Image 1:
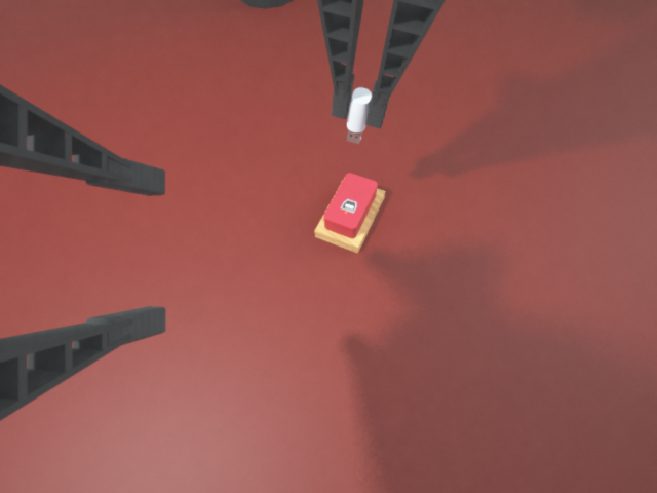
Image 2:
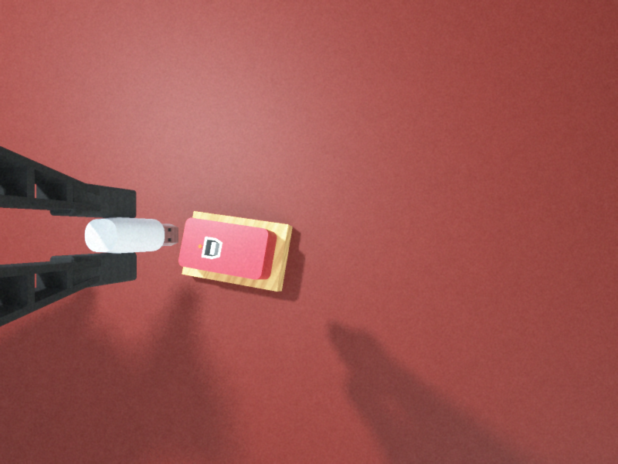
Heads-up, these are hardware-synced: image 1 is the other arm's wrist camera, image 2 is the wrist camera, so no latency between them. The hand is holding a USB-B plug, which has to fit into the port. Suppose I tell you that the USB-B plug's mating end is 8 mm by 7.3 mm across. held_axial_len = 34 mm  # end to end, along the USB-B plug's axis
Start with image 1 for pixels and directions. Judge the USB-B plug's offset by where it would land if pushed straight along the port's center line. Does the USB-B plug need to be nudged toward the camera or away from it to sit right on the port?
Toward it

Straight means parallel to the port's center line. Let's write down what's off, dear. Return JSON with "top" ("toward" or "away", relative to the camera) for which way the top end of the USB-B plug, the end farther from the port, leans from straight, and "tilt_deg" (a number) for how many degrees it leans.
{"top": "toward", "tilt_deg": 4.5}

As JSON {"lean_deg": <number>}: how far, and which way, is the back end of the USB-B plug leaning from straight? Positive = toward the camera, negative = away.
{"lean_deg": 4.5}

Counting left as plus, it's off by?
-2.1 mm

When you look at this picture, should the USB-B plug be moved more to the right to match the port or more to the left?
left

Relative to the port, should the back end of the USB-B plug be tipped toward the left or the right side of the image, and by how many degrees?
Toward the left side, 5.6 degrees

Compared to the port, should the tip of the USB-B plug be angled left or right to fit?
Right.

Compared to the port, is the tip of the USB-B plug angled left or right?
Left.

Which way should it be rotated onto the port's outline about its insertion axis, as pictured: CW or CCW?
CW

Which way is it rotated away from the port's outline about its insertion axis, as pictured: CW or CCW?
CCW
